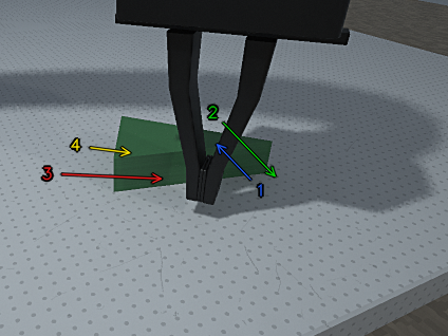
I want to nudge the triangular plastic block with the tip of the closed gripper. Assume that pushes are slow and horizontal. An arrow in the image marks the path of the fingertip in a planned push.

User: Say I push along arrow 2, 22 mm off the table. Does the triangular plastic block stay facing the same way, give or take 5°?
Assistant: No
